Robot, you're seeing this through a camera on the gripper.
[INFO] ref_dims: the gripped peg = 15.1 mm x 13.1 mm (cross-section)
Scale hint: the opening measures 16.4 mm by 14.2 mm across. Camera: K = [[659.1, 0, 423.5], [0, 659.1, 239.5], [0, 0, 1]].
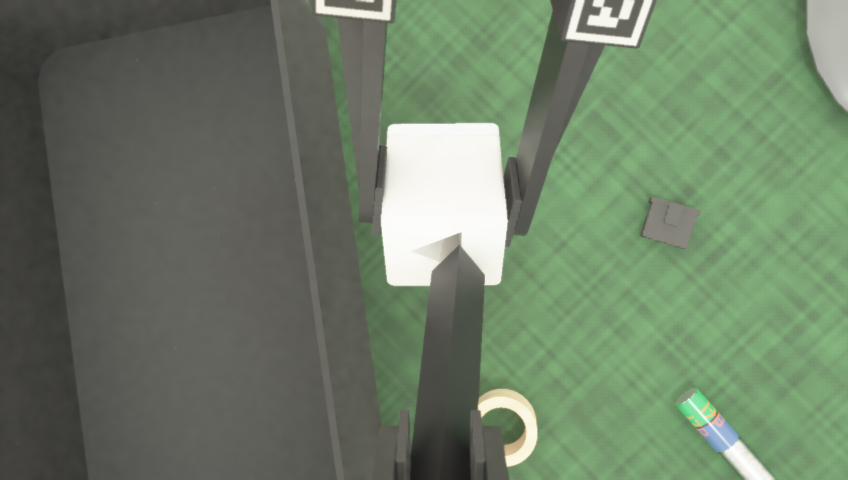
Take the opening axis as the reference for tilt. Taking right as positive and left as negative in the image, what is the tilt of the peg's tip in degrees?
5°
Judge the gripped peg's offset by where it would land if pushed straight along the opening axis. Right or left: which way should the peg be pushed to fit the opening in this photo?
It should be pushed to the left.
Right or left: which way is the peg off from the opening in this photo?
It's off to the right.
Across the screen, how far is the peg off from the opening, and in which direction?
4 mm to the right
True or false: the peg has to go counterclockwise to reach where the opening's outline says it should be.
False.
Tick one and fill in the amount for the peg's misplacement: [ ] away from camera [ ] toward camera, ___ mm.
Away from camera, 3 mm
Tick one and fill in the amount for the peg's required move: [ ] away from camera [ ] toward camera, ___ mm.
Toward camera, 3 mm
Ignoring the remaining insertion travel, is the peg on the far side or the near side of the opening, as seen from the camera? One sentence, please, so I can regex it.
It is on the far side.
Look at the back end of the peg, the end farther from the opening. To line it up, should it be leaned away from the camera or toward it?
Toward it
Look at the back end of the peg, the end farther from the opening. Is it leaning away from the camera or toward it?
Away
